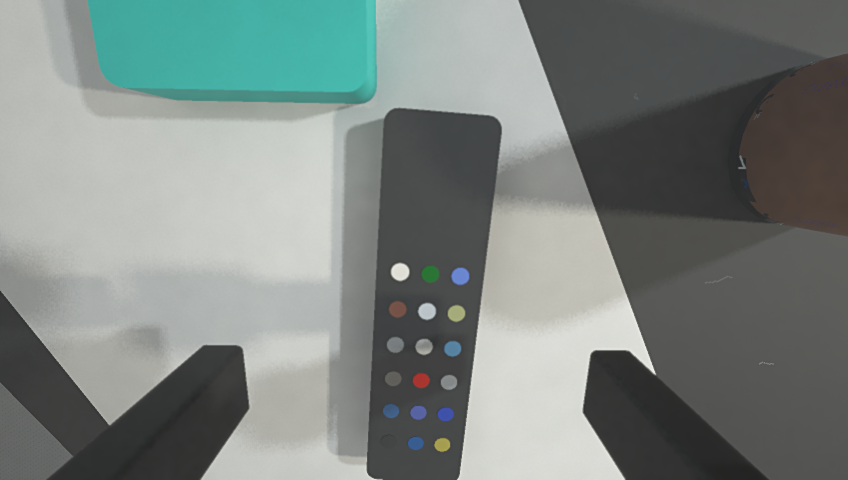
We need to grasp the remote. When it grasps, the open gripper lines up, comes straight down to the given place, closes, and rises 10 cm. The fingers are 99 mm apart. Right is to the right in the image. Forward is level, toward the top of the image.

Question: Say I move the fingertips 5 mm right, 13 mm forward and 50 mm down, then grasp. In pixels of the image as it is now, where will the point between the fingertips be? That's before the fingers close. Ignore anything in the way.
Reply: [430, 278]

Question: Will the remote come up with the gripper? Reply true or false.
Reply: true
